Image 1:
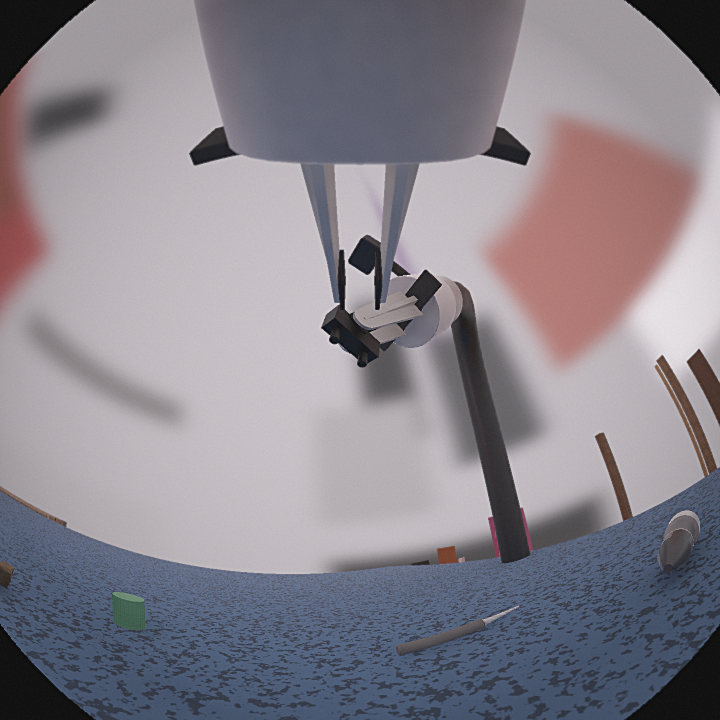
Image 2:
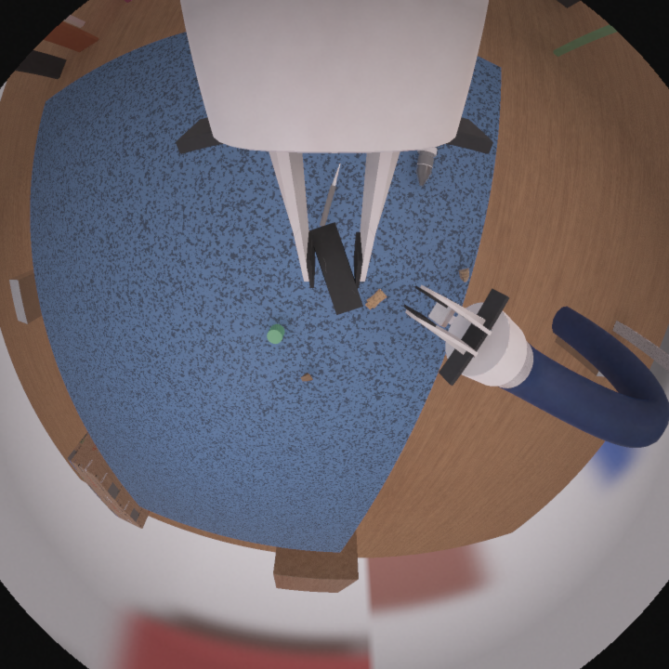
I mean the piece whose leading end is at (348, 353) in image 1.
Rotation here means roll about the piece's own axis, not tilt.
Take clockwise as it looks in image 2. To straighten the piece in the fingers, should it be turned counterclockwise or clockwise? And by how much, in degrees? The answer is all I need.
Clockwise, 18 deg
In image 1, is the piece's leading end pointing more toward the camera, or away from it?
Toward
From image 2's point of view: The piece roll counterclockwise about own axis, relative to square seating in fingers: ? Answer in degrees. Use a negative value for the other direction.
18
